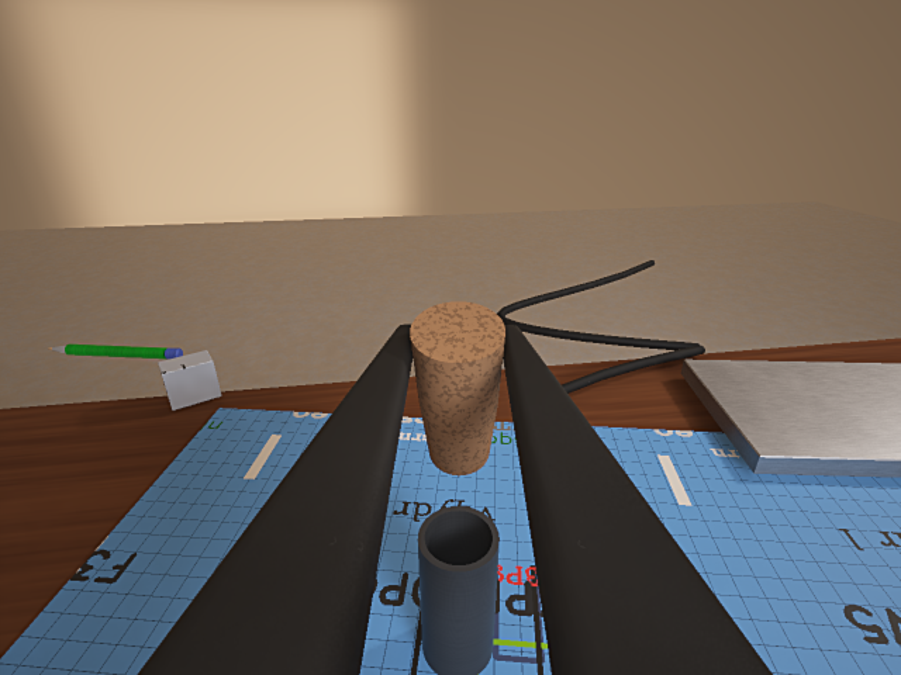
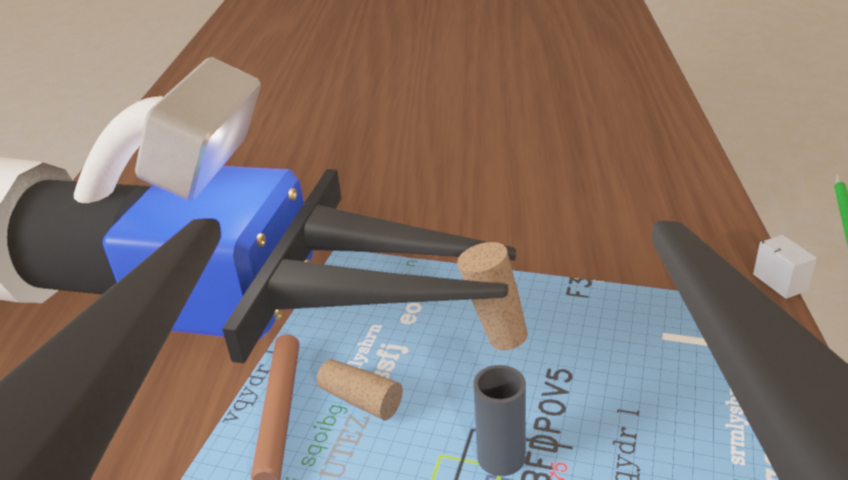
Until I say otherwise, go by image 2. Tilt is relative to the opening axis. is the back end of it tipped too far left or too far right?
left

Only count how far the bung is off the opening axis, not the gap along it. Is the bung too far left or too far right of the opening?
right

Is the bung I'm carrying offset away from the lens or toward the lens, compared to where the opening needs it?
It's offset toward the lens.

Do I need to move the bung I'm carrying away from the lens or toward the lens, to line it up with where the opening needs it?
I need to move it away from the lens.

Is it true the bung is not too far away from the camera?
Yes

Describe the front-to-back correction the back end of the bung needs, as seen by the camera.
Leaning toward the camera
